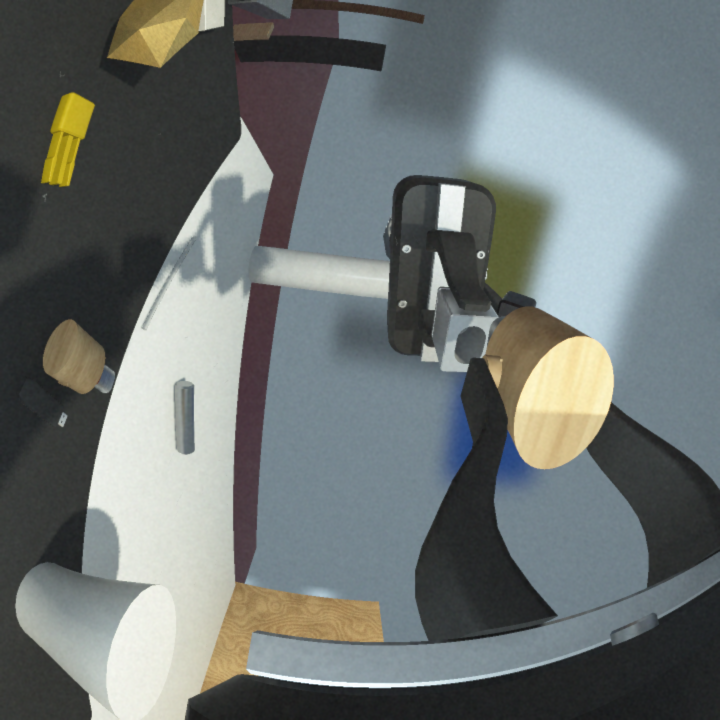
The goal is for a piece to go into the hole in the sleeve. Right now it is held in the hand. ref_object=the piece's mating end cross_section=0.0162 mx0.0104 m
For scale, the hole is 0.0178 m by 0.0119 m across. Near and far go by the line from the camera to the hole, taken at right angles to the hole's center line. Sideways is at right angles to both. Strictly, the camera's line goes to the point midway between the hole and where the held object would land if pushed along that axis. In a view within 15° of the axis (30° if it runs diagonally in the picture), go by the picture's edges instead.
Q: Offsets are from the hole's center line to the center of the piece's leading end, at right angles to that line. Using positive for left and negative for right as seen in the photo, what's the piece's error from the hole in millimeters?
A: -12.0 mm
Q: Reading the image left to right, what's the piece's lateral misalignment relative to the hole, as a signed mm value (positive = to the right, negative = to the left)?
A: +12.0 mm
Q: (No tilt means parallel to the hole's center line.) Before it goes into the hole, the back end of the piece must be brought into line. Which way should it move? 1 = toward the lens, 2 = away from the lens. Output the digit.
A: 2
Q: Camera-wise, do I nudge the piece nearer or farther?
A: farther
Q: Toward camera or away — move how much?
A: 4.2 mm away from the camera.
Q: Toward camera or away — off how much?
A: 4.2 mm toward the camera.
